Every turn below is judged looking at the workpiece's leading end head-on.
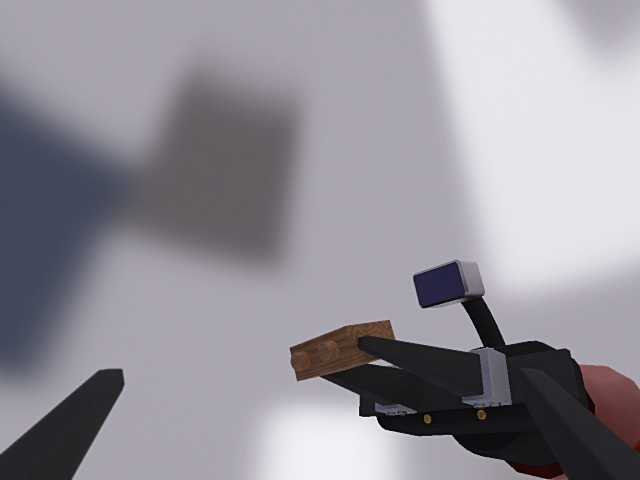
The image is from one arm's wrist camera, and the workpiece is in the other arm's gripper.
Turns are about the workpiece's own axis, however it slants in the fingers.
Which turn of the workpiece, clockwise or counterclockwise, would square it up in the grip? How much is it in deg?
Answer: 4° clockwise
